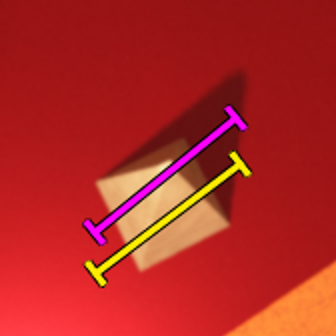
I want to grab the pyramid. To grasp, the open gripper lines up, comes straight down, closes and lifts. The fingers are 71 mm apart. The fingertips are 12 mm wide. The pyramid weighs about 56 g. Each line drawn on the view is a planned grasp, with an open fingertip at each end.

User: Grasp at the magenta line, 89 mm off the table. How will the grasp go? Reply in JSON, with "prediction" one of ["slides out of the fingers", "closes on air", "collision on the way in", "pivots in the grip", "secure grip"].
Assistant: {"prediction": "secure grip"}
